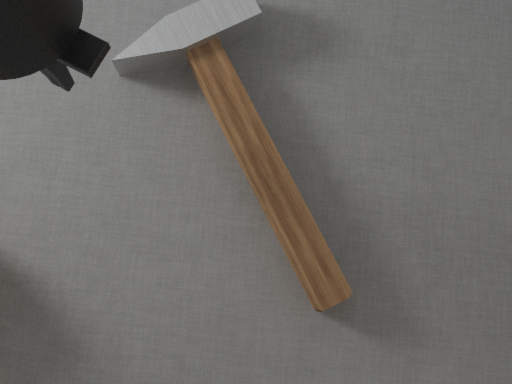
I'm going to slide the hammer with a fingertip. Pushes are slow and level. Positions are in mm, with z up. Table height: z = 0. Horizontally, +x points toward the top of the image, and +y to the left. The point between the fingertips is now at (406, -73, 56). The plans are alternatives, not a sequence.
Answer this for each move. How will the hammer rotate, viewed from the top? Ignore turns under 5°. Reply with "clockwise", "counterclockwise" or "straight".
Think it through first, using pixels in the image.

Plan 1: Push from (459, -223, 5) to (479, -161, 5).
Center of mass: (205, 45)
Path: (314, 40) to (223, 14)
Looking along the push, its line passes 29 mm right of the center of mass.
Pushing on the right turns it counterclockwise.
Answer: counterclockwise

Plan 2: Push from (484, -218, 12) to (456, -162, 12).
Center of mass: (205, 45)
Path: (306, 1) to (223, 39)
Looking along the push, its line passes 1 mm left of the center of mass.
That leaves almost no lever to turn it.
Answer: straight
